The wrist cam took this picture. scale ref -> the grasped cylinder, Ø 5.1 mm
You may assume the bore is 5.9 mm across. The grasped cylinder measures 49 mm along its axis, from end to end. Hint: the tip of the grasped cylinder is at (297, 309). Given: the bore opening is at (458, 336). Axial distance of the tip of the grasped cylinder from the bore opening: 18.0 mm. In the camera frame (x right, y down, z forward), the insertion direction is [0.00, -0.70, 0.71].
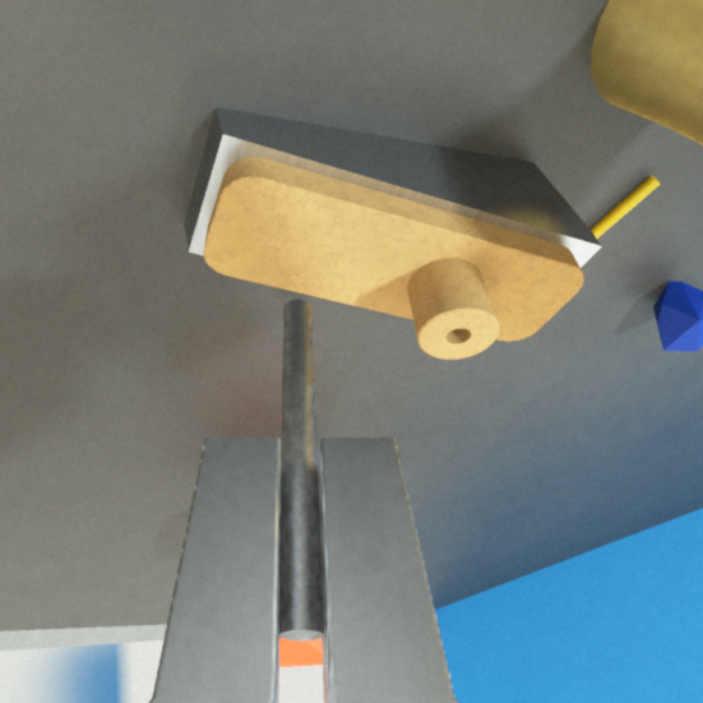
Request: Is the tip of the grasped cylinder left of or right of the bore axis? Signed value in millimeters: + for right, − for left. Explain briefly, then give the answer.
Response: Tip at (297, 309), bore at (458, 336)
Gap along the axis ≈ 18.0 mm
Pushed straight in, it lands at (296, 240)
Its miss has a component of 142.7 px left
Scale that way ≈ 4.64 px/mm
Offset = 142.7 / 4.64 = 30.8 mm
=> -30.8
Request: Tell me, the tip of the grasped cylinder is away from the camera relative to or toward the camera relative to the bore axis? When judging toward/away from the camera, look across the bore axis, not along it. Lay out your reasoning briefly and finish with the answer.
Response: Tip at (297, 309), bore at (458, 336)
Gap along the axis ≈ 18.0 mm
Pushed straight in, it lands at (296, 240)
Its miss has a component of 118.2 px toward the camera
Scale that way ≈ 3.09 px/mm
Offset = 118.2 / 3.09 = 38.3 mm
=> Toward
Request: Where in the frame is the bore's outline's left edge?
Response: (445, 338)
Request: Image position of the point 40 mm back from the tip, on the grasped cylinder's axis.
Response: (300, 551)
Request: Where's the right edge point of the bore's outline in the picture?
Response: (471, 334)
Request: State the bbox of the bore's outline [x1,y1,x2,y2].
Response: [445, 328, 471, 343]
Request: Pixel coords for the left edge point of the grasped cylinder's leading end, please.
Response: (283, 311)
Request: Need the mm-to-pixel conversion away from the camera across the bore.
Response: 2.6
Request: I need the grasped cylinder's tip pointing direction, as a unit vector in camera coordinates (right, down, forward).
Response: [0.00, -0.70, 0.71]
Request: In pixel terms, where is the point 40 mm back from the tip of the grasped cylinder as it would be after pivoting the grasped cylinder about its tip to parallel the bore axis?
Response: (300, 551)
